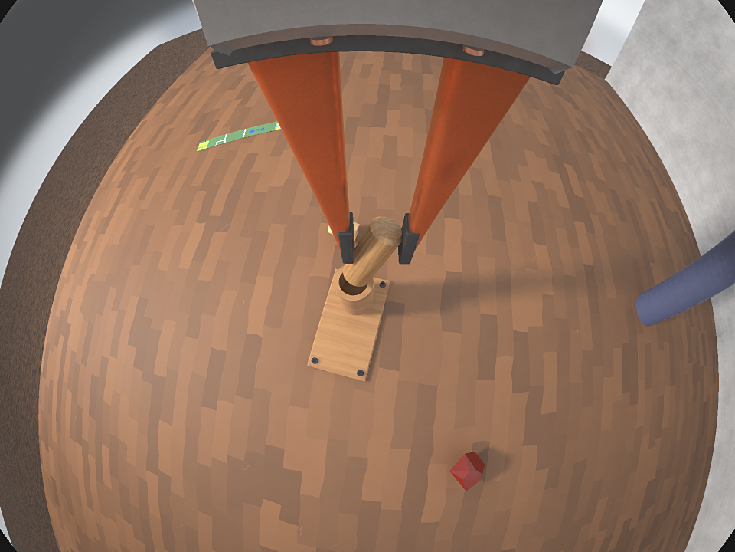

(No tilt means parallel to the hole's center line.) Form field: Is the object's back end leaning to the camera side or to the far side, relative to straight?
The back end leans 5.3° to the far side.
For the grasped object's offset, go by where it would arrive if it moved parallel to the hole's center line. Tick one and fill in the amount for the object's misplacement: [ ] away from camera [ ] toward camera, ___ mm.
Away from camera, 2.6 mm
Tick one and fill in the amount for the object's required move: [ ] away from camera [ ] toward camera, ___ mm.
Toward camera, 2.6 mm
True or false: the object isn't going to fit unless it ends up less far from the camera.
True
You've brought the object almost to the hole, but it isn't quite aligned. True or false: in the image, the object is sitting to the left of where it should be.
False
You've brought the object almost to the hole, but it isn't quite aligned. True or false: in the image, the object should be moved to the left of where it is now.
True
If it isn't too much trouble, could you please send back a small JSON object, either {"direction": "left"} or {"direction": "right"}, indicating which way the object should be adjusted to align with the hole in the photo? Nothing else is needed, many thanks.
{"direction": "left"}
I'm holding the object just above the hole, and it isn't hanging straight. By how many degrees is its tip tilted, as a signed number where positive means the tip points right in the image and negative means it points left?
-23.8°
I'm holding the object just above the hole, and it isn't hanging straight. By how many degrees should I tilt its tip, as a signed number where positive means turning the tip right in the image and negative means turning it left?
23.8°
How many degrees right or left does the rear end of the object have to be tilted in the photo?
23.8° left.
